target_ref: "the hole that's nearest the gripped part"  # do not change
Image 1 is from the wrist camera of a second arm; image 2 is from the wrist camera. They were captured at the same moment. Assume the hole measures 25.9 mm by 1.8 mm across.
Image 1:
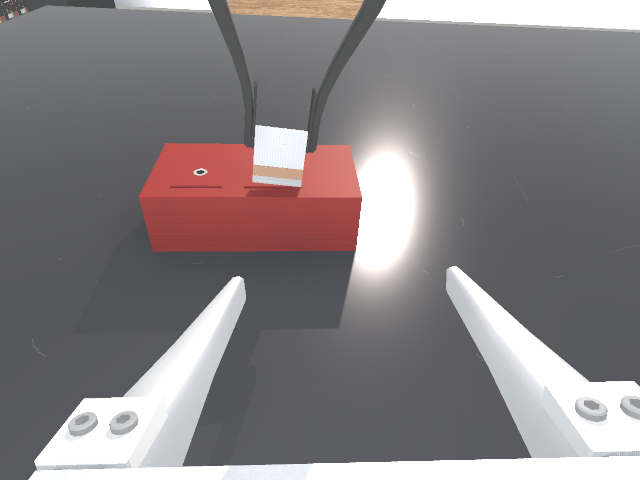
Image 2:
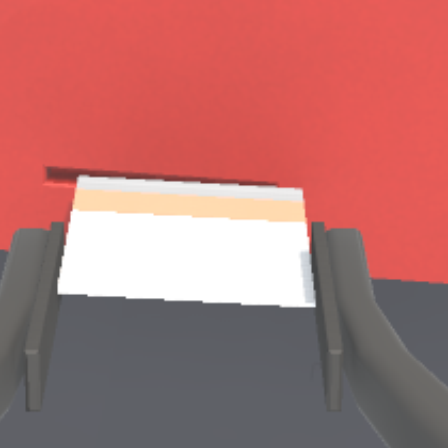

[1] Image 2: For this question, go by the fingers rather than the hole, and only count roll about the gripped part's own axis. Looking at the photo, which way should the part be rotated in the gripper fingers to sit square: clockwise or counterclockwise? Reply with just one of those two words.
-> counterclockwise
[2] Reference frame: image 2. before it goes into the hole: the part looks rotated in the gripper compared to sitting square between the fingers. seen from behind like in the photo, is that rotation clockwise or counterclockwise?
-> clockwise
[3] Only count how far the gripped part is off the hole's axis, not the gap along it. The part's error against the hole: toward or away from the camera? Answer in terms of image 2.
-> Toward
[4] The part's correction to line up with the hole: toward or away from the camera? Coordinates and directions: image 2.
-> Away
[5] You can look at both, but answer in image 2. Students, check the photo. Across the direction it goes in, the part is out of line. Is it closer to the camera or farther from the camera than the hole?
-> Closer
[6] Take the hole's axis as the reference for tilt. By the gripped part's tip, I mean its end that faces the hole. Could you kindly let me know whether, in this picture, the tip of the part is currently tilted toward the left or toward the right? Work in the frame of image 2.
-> The tip is tilted toward the left.
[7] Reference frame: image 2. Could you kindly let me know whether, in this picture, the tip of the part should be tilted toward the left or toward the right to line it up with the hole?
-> The tip should be tilted toward the right.
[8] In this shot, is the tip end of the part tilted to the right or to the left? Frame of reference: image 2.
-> It's tilted to the left.
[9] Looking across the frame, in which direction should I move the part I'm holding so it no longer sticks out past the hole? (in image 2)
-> To the left.
